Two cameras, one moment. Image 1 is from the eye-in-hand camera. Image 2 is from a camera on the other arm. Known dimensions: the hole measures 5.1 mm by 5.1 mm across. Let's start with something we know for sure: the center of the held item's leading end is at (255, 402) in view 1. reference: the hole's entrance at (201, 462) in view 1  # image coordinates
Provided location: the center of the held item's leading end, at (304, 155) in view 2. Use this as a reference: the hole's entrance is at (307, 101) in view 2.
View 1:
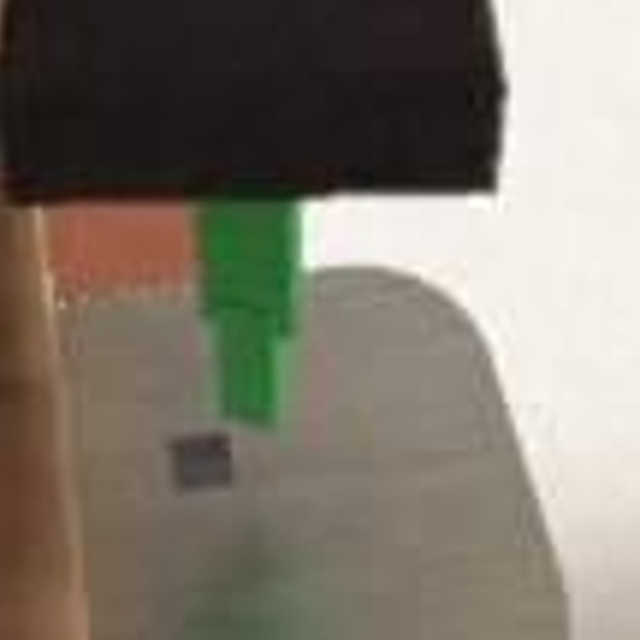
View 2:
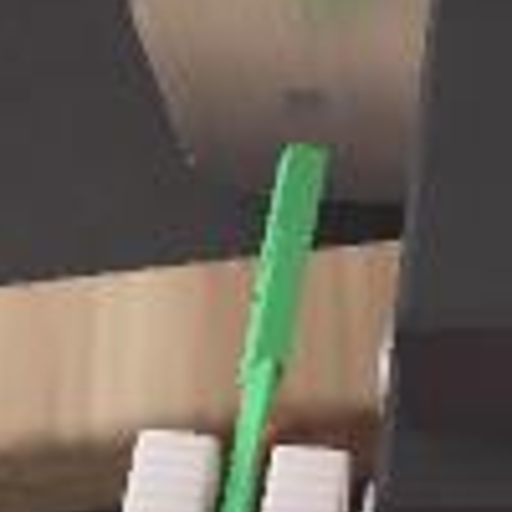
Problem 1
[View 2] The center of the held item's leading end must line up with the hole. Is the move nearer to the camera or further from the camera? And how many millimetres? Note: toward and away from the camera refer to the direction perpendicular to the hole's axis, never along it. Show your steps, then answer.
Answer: View 2: tip at (304, 155), hole at (307, 101)
View 1: tip at (255, 402), hole at (201, 462)
Let g be the gap along the axis, d the offset away from view 2's camera, and s the offset to the right in view 2
s ≈ 0.9 mm
In view 2 it looks 6.3 mm out along the axis: 0.83 g + 0.55 d = 6.3
In view 1 it looks 4.6 mm across the axis (right is positive): -0.99 d - 0.17 s = 4.6
Solving: g = 10.8 mm, d = -4.8 mm
=> Further, 4.8 mm
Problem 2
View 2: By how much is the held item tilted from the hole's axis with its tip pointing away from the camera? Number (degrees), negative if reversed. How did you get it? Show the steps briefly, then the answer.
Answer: Tip at (304, 155)
30 mm back along its center line: (261, 383)
If it were straight, that would be at (261, 383)
The difference has a component of 0.0 px nearer to the camera
At about 3.87 px/mm, that's 0.0 / 3.87 = 0.0 mm
Its back end leans asin(0.0 / 30) = 0° that way
=> 0
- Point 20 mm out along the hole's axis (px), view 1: (192, 319)
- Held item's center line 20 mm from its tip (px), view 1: (250, 245)
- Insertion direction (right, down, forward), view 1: [0.05, 0.76, 0.64]
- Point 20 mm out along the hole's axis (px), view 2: (280, 239)
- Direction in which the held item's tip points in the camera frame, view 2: [0.08, -0.82, 0.57]
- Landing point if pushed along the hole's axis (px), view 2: (318, 82)
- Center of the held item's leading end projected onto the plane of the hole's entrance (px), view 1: (257, 476)
